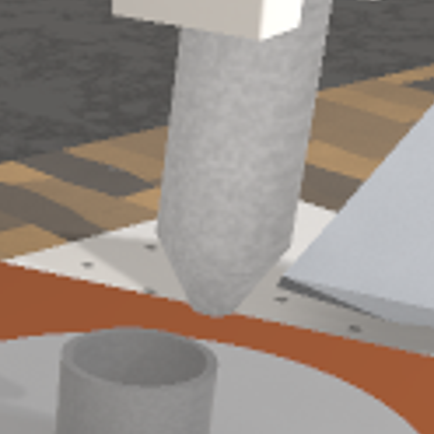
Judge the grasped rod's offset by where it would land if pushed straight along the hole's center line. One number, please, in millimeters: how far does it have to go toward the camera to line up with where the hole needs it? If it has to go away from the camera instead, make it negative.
+11 mm
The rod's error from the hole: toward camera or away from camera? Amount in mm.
Away from camera, 11 mm.
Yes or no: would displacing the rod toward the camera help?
Yes
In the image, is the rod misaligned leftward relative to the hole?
No
